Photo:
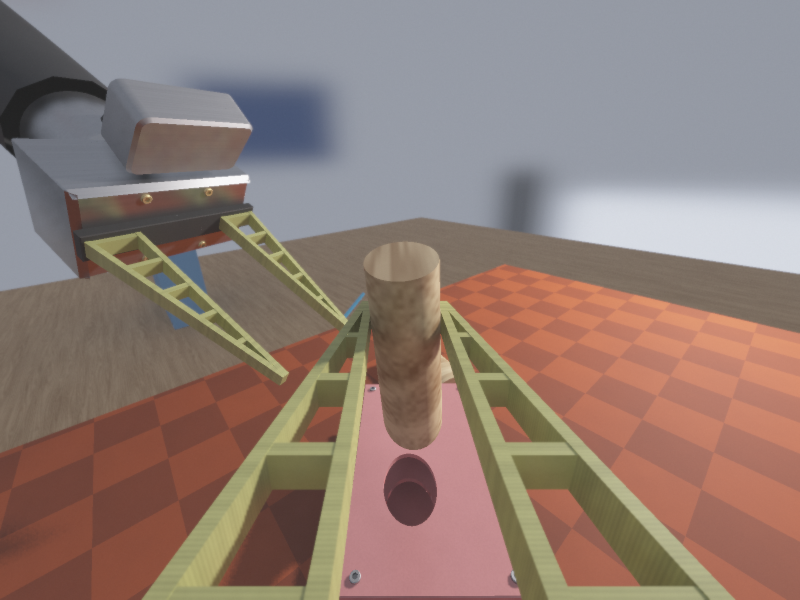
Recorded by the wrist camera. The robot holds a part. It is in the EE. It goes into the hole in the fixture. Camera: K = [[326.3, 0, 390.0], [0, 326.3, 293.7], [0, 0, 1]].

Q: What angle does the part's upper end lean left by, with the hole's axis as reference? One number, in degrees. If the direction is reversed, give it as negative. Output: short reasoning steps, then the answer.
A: Tip at (412, 412)
50 mm back along its center line: (404, 302)
If it were straight, that would be at (412, 297)
The difference has a component of 7.8 px left
At about 2.98 px/mm, that's 7.8 / 2.98 = 2.6 mm
Its upper end leans asin(2.6 / 50) = 3° that way, so its tip points right
So: +3
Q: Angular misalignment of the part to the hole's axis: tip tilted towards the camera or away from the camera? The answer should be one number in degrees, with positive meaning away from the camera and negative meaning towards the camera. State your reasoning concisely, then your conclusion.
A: If it were straight, the part would be seen about 48° from end-on
It's seen about 44° from end-on
Its upper end leans 48 - 44 = 4° towards the camera, so its tip points away from the camera
So: +4
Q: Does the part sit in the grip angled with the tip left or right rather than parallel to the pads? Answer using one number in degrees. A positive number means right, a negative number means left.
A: +5
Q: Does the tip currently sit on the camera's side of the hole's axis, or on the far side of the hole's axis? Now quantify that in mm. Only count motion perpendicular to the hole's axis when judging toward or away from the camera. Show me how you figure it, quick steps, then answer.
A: Tip at (412, 412), hole at (410, 485)
Gap along the axis ≈ 42.7 mm
Pushed straight in, it lands at (412, 487)
Its miss has a component of 1.4 px towards the camera
Scale that way ≈ 2.06 px/mm
Offset = 1.4 / 2.06 = 0.7 mm
So: camera's side, 0.7 mm
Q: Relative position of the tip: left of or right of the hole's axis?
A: right
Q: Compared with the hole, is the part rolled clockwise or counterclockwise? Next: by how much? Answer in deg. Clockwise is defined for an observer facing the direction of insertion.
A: counterclockwise, 1°
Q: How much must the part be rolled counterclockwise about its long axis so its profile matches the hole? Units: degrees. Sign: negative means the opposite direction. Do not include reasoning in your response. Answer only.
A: -1
